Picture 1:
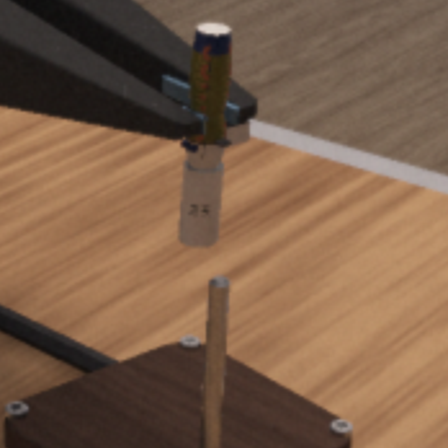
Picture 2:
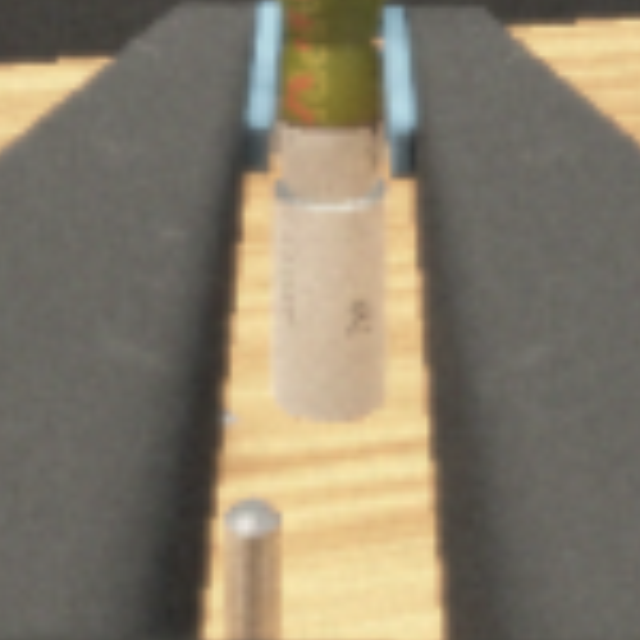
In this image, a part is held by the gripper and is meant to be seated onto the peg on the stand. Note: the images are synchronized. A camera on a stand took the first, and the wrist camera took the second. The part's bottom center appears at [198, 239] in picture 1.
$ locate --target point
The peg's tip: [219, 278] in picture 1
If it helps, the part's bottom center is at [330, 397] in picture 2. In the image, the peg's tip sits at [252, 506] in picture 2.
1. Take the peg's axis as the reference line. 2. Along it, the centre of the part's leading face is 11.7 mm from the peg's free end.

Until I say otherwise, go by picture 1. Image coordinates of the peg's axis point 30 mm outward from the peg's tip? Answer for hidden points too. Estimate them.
[226, 165]
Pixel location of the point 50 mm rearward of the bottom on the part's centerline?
[212, 47]
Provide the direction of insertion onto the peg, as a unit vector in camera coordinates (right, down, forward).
[-0.07, 0.98, 0.19]
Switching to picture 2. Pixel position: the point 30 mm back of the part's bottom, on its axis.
[330, 74]
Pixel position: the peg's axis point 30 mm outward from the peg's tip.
[253, 197]
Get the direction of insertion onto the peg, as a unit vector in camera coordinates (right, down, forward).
[-0.02, 0.97, 0.24]
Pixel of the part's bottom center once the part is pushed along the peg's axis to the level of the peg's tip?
[328, 515]
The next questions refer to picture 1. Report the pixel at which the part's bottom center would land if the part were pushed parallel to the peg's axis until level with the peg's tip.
[195, 283]
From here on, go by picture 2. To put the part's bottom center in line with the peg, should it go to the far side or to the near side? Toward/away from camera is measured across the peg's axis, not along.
far side
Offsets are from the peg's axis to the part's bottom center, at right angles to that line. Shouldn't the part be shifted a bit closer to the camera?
No
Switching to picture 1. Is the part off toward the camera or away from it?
toward
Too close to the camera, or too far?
Too close.
